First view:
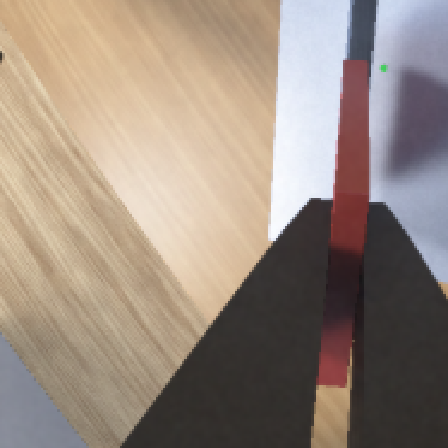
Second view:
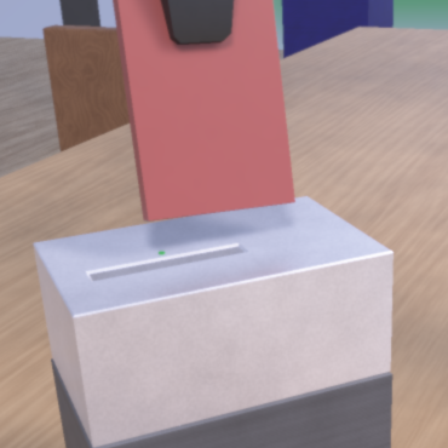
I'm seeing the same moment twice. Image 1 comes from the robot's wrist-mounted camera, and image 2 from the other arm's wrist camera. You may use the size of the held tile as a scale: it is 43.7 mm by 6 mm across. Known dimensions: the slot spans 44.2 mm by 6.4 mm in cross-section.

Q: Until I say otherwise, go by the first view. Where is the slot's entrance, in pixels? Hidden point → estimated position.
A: (359, 63)

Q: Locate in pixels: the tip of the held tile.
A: (348, 140)

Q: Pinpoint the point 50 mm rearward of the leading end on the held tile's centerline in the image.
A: (344, 247)

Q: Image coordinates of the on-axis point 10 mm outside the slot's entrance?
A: (347, 74)

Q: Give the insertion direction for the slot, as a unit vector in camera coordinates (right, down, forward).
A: [0.43, -0.27, 0.87]

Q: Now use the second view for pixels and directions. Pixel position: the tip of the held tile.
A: (221, 211)

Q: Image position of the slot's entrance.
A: (168, 261)

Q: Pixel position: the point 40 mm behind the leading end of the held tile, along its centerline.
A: (202, 67)

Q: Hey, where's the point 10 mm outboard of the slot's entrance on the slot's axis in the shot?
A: (165, 227)

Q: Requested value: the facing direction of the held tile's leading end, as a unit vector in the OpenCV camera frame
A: [0.11, 0.98, 0.17]

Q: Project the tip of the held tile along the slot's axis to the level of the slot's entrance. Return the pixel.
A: (223, 248)

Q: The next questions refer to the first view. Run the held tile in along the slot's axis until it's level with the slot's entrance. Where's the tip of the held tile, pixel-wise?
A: (361, 126)

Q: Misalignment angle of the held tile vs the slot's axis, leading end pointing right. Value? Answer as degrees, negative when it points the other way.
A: -17

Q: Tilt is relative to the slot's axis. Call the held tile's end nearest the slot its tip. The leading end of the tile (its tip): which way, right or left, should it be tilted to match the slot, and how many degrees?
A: Right, 17°

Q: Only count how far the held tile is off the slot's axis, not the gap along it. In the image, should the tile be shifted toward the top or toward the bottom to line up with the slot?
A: Toward the top

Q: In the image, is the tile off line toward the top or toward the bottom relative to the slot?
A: Toward the bottom

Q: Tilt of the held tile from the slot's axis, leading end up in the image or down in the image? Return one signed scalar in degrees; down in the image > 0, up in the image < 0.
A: -3

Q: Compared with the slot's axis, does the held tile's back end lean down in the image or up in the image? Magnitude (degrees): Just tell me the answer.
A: Down, 3 degrees

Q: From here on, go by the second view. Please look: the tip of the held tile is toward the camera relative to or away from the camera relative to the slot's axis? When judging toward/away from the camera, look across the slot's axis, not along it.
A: Away

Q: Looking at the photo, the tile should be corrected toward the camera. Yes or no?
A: Yes
